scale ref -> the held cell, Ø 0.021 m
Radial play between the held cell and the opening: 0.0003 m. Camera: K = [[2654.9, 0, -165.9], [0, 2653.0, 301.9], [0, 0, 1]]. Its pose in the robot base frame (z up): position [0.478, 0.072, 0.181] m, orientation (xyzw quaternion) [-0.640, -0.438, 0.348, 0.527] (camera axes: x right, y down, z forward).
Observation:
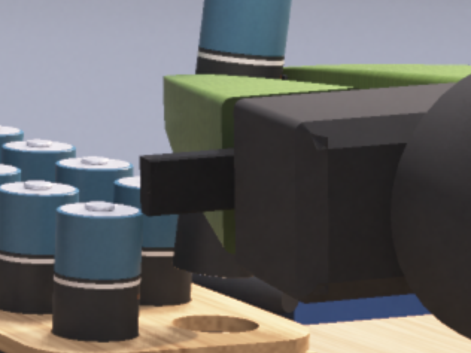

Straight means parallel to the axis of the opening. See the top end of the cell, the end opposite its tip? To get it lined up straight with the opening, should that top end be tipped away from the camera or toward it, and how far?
Toward the camera, 1.6 degrees.
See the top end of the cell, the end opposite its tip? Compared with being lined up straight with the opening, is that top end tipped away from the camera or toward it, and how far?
Away from the camera, 1.6 degrees.
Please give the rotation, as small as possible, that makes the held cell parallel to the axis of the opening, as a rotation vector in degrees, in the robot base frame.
[4, -1, 0]
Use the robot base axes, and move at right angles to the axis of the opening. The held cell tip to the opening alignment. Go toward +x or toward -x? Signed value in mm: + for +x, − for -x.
0.2
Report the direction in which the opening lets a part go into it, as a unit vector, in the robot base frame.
[0.00, 0.00, -1.00]
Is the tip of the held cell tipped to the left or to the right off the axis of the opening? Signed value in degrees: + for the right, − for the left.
-4.3
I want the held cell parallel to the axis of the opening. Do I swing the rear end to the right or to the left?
left
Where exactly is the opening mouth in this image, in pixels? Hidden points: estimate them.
(215, 323)
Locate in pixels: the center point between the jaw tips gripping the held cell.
(221, 88)
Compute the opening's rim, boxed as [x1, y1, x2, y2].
[172, 314, 259, 333]
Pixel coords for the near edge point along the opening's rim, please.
(215, 332)
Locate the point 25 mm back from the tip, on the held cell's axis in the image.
(226, 170)
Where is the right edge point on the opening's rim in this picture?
(259, 325)
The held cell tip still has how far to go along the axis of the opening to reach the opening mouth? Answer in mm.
13.6 mm
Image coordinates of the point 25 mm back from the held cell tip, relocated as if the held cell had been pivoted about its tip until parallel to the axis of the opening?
(219, 170)
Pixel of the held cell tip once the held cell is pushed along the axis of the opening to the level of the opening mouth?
(212, 324)
